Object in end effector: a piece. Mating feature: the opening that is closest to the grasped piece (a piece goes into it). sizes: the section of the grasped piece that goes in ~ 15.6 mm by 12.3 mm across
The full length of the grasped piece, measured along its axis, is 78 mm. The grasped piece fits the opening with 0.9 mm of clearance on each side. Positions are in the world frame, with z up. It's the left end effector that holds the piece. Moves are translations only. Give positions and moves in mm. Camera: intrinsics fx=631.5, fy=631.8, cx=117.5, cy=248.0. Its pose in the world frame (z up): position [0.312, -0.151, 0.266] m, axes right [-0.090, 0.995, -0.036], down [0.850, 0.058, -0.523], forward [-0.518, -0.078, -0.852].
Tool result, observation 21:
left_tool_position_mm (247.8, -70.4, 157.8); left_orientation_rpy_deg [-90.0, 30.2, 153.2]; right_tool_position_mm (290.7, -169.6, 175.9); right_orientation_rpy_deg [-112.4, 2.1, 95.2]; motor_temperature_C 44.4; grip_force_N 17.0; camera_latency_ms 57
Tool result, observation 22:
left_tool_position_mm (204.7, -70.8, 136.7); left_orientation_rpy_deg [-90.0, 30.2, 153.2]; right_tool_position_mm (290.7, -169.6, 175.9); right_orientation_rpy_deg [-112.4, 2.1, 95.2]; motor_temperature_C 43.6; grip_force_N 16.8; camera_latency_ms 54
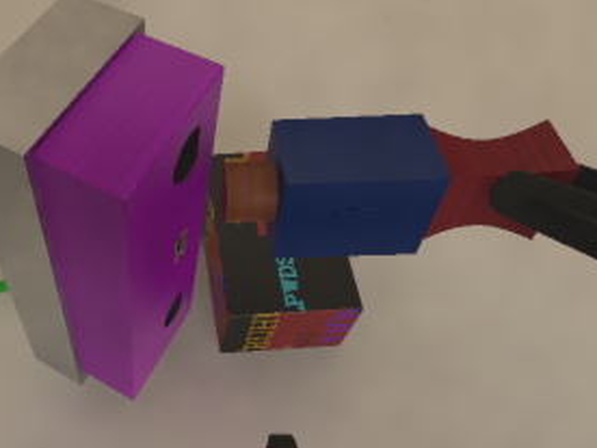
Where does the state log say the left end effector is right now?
(204.7, -70.8, 136.7)
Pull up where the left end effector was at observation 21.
(247.8, -70.4, 157.8)
